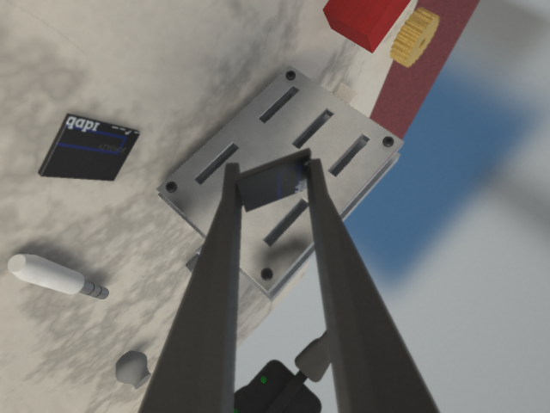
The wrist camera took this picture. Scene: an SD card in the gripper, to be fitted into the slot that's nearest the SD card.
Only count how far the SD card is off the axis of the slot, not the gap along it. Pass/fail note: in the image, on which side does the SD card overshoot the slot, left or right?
Left

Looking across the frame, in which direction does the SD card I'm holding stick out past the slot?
To the left.

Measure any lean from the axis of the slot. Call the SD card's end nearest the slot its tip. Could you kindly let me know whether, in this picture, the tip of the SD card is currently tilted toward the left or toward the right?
The tip is tilted toward the left.

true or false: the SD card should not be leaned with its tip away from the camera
true

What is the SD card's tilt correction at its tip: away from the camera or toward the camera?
The tip needs 4° toward the camera.

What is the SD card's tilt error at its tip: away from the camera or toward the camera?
The tip is off by 4° away from the camera.

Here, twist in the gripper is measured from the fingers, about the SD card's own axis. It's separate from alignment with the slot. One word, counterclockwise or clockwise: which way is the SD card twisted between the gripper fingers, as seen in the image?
counterclockwise

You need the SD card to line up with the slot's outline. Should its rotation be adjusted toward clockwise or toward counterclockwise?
It should be adjusted toward counterclockwise.

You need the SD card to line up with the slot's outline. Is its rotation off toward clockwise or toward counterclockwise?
It's off toward clockwise.

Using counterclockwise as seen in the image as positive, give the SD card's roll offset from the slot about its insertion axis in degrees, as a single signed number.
-26
